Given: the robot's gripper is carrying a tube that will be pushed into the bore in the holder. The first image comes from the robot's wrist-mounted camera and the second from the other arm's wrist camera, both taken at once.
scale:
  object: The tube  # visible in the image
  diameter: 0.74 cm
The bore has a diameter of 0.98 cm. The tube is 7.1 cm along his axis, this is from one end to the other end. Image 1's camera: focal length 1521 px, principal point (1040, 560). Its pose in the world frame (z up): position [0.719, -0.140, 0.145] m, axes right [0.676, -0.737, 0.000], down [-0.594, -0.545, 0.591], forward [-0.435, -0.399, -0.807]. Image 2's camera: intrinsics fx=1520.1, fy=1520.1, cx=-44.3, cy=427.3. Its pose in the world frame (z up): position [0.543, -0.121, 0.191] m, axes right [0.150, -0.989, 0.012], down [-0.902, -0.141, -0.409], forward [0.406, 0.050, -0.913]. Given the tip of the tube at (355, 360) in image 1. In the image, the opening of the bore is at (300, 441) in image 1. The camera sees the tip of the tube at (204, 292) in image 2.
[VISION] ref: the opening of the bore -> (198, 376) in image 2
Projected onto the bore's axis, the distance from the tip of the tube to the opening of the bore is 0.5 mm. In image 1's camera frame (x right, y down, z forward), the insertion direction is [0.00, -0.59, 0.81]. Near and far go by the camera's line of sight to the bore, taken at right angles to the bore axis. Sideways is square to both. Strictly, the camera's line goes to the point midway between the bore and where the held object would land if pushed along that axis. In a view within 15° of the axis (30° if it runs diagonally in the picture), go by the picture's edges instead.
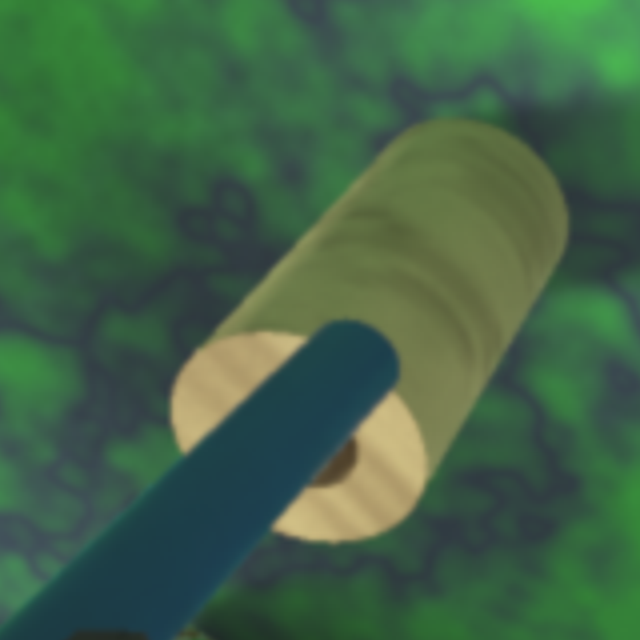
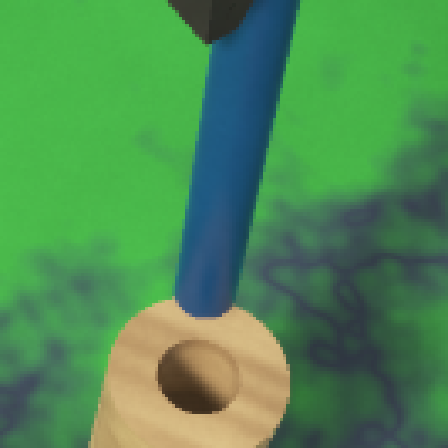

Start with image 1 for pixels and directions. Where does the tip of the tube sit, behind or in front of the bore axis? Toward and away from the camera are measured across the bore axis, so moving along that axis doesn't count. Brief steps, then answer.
Image 1: leading end at (355, 360), bore at (300, 441)
Image 2: leading end at (204, 292), bore at (198, 376)
Let g be the gap along the axis, d the offset away from image 1's camera, and s the offset to the right in image 1
s ≈ -0.4 mm
In image 1 it looks -8.0 mm out along the axis: 0.64 g + 0.76 d = -8.0
In image 2 it looks 9.6 mm out along the axis: 0.47 g - 0.86 d + 0.19 s = 9.6
Solving: g = 0.5 mm, d = -11.0 mm
Answer: In front
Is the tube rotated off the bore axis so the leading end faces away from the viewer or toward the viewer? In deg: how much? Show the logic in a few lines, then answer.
If it were straight, the tube would be seen about 37° from end-on
It's seen about 32° from end-on
Its back end leans 37 - 32 = 5° toward the viewer, so its leading end points away from the viewer
Answer: Away, 5°
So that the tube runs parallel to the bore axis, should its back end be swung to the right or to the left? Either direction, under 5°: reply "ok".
ok
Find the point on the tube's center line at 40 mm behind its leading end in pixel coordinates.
(104, 619)
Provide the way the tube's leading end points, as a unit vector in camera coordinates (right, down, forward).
[-0.01, -0.50, 0.86]
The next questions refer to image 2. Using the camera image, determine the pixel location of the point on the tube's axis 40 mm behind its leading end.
(248, 55)
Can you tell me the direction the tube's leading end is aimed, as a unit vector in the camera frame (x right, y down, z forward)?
[0.04, 0.49, 0.87]
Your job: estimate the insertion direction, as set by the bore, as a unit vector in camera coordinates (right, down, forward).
[-0.01, 0.41, 0.91]
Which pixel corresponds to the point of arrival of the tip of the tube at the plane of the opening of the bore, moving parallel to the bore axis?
(204, 295)
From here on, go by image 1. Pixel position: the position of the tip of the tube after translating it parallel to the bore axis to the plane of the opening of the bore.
(357, 357)
